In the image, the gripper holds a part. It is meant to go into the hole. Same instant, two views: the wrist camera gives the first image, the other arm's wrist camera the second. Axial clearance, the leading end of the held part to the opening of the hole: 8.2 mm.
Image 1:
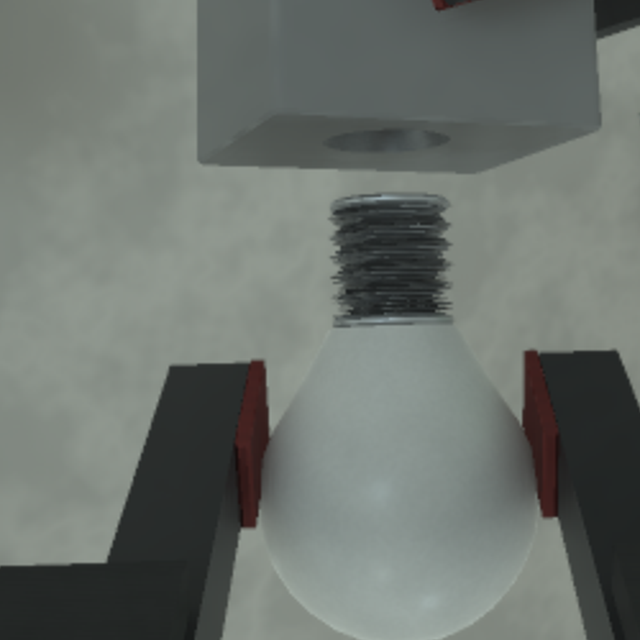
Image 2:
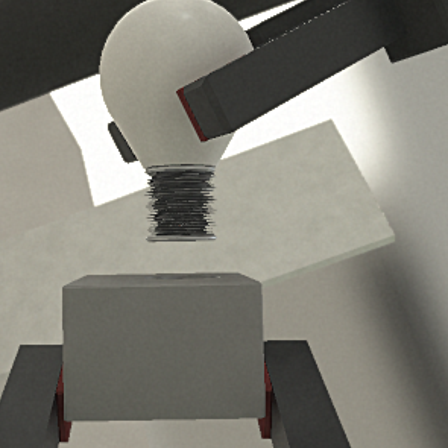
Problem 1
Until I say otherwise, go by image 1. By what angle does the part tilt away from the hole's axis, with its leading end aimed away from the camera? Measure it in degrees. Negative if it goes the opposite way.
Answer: 0
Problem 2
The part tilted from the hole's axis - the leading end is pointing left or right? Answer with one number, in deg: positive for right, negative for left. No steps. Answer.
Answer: 0
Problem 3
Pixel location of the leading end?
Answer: (389, 201)
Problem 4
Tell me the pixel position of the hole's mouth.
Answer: (386, 141)
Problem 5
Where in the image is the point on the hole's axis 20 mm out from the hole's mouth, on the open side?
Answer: (390, 288)
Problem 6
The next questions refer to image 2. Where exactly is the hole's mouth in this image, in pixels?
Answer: (181, 277)
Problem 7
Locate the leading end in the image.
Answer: (181, 241)
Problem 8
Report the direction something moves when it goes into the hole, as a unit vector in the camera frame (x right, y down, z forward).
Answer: [0.02, 1.00, -0.04]
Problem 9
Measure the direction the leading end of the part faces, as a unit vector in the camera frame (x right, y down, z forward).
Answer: [0.02, 1.00, -0.04]
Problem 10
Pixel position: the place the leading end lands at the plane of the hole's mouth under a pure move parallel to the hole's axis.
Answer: (182, 277)
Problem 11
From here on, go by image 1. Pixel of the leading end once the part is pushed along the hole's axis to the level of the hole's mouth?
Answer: (387, 141)
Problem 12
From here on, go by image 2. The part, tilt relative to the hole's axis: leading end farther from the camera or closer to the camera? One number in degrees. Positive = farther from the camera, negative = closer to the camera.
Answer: 0
